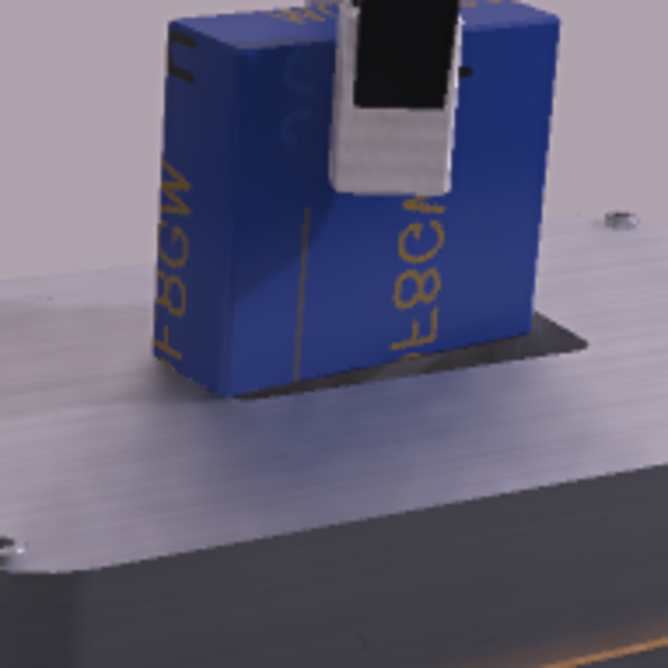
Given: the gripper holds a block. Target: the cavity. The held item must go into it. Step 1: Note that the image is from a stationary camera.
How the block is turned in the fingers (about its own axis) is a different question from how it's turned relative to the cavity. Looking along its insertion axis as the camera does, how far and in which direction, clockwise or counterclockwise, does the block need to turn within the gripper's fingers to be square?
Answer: It needs to turn 29.0° clockwise in the fingers.
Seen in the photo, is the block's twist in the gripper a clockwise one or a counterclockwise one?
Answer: It's a counterclockwise twist.
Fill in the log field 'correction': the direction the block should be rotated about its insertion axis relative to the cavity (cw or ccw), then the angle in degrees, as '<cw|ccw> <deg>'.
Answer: cw 6.9
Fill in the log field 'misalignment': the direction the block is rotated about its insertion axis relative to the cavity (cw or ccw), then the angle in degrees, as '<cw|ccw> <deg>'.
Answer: ccw 6.9
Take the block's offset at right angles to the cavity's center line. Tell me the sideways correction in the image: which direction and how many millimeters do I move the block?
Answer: Right, 4.1 mm
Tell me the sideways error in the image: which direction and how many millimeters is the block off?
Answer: Left, 4.1 mm
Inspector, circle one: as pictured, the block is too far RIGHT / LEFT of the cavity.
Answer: Left
